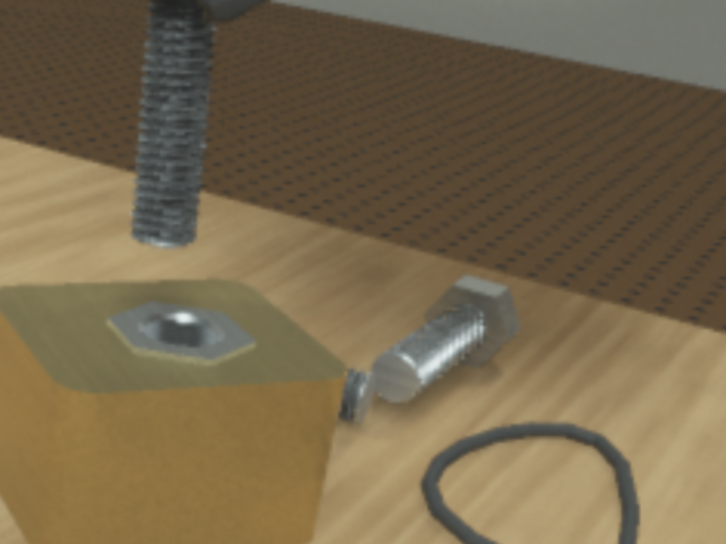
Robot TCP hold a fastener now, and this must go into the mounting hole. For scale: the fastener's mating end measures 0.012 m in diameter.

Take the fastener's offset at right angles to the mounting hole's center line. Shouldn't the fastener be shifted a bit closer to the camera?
Yes
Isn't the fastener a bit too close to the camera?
No
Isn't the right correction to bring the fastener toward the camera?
Yes
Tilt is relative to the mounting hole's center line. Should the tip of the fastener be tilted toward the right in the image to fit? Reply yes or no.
no
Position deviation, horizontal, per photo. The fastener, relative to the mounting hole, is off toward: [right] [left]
Left
